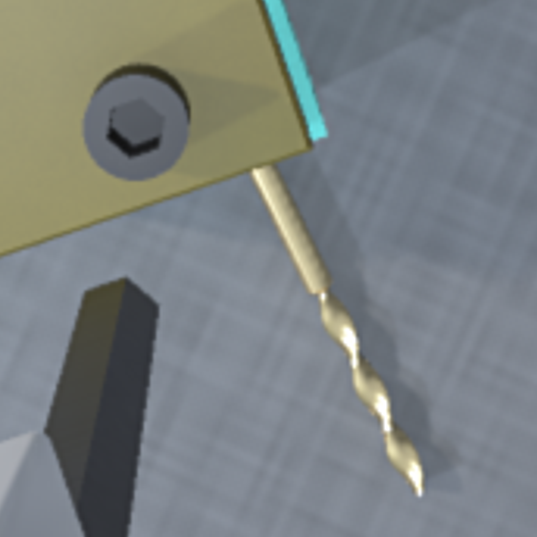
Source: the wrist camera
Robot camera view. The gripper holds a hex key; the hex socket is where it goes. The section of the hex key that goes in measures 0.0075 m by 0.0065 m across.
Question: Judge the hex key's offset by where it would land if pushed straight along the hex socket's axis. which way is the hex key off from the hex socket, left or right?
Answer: right

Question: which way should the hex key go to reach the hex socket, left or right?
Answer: left

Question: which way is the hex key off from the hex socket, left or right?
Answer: right

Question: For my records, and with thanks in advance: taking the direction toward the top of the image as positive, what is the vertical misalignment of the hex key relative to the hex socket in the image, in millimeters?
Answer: +1.0 mm

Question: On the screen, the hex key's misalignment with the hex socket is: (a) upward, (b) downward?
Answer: (a) upward

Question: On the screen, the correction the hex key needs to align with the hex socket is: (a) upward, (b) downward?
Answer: (b) downward
